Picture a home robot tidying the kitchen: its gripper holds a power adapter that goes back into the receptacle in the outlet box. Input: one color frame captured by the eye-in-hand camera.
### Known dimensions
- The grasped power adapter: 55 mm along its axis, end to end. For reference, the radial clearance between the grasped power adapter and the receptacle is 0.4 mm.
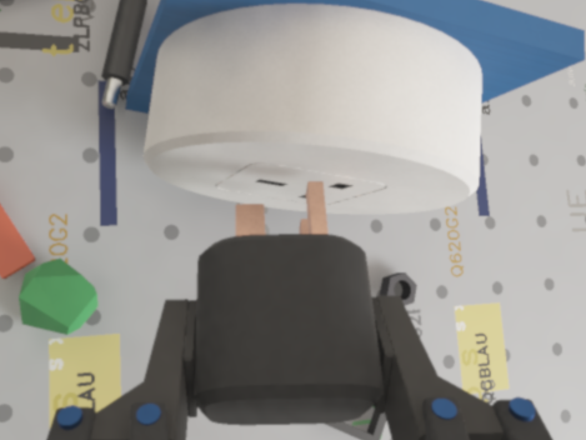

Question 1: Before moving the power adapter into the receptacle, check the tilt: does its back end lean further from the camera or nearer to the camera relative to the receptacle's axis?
Nearer

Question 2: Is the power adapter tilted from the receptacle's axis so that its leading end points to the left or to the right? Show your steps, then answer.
Leading end at (276, 206)
50 mm back along its center line: (285, 391)
If it were straight, that would be at (258, 391)
The difference has a component of 26.8 px to the right
At about 3.98 px/mm, that's 26.8 / 3.98 = 6.7 mm
Its back end leans asin(6.7 / 50) = 8° that way, so its leading end points to the left
Final answer: Left

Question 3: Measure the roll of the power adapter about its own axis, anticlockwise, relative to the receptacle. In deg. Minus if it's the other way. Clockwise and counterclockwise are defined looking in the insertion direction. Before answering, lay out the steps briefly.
Across its leading end, its midline runs from (235, 206) to (317, 205)
Matched to the receptacle, that would run from (237, 200) to (313, 211)
So it's rolled about 19° anticlockwise
Final answer: 19

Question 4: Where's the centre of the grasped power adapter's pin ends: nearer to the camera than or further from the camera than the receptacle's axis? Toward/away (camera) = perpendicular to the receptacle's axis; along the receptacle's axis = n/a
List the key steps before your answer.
Leading end at (276, 206), receptacle at (294, 186)
Gap along the axis ≈ 7.7 mm
Pushed straight in, it lands at (278, 179)
Its miss has a component of 6.0 px nearer to the camera
Scale that way ≈ 0.71 px/mm
Offset = 6.0 / 0.71 = 8.5 mm
Final answer: Nearer

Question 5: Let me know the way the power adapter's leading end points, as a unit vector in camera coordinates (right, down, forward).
[-0.02, -0.87, 0.49]
